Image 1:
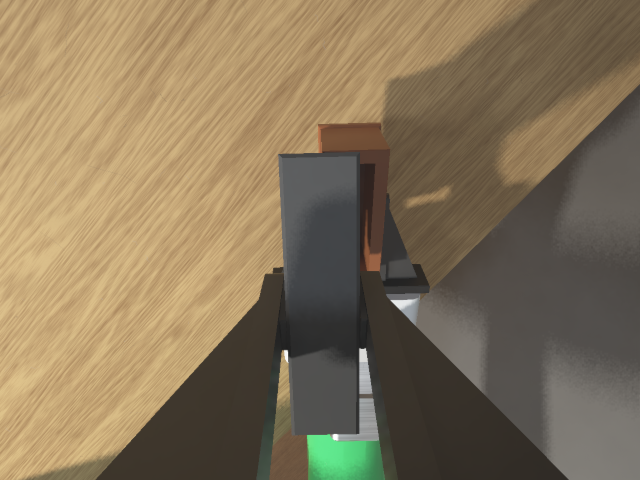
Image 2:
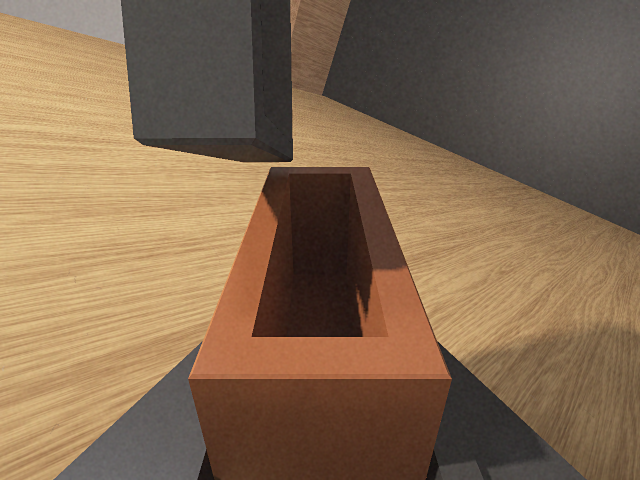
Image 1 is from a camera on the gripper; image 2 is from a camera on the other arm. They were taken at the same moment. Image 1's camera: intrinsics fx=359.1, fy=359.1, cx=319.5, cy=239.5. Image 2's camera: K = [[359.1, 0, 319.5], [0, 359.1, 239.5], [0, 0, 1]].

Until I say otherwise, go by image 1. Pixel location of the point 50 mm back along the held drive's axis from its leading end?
[322, 253]
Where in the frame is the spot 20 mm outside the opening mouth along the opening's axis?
[357, 248]
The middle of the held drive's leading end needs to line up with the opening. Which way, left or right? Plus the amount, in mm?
Right, 15.1 mm
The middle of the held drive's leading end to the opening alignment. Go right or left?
Right
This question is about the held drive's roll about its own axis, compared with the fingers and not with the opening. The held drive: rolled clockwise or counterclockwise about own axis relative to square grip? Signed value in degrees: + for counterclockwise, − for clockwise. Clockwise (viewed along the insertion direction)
0
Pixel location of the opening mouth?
[353, 226]
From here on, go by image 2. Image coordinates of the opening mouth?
[319, 224]
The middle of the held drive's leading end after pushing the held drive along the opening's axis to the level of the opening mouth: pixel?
[250, 207]
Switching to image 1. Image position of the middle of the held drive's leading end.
[321, 224]
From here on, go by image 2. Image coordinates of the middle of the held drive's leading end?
[245, 157]
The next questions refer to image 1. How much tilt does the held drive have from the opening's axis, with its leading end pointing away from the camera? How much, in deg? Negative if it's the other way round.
19
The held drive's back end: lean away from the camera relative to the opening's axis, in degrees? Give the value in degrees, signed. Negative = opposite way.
-19
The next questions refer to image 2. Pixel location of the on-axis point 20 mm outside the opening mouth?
[319, 126]
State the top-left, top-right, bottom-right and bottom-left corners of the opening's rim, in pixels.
[289, 173], [350, 173], [388, 337], [251, 337]
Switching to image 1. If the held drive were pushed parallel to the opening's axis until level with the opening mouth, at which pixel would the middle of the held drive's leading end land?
[321, 212]
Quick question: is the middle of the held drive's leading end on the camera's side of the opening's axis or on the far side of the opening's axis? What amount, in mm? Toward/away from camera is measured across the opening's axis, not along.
Camera's side, 10.1 mm
